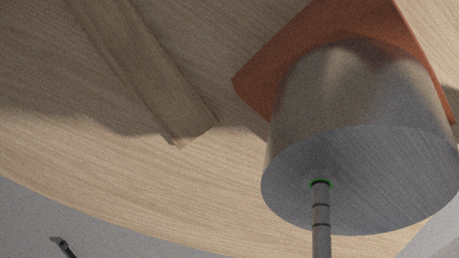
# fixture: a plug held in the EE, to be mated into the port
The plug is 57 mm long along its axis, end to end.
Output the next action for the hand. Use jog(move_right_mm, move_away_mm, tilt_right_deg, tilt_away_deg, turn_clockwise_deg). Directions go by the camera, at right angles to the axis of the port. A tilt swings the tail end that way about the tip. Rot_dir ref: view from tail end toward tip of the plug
jog(0.0, 0.4, -1, -2, 0)
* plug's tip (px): x=320, y=185
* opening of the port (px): x=320, y=185
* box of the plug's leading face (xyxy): [314, 182, 326, 188]
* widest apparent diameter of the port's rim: 19 px
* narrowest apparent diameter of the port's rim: 10 px
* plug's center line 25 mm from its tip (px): x=321, y=249
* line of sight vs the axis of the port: 57°
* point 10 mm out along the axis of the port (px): x=320, y=208
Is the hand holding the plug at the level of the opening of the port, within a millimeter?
yes
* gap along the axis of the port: 0.2 mm
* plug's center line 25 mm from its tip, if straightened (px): x=320, y=248
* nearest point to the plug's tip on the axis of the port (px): x=320, y=185
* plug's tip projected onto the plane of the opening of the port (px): x=320, y=184
